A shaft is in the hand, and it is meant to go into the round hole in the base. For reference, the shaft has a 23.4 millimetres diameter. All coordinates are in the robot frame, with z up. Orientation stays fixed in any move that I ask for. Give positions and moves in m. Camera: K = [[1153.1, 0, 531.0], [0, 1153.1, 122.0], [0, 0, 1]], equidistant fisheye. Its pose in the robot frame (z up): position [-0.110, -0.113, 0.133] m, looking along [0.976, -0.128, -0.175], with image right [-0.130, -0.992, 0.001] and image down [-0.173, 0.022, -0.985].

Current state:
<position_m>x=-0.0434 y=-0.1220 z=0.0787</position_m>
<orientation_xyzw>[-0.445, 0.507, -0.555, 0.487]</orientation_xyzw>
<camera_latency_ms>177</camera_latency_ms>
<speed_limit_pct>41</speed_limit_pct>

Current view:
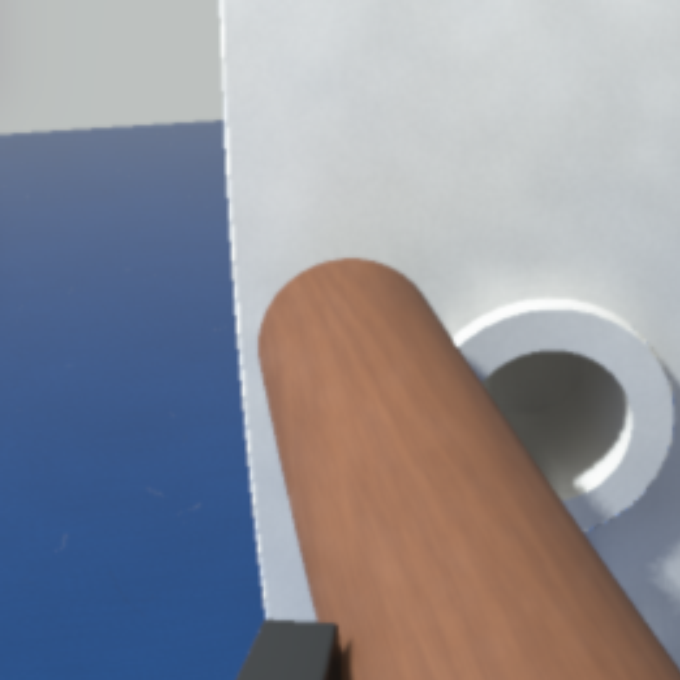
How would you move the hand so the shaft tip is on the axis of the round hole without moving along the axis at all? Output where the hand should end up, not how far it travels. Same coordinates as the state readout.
x=-0.0434 y=-0.1489 z=0.0632
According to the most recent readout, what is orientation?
[-0.445, 0.507, -0.555, 0.487]
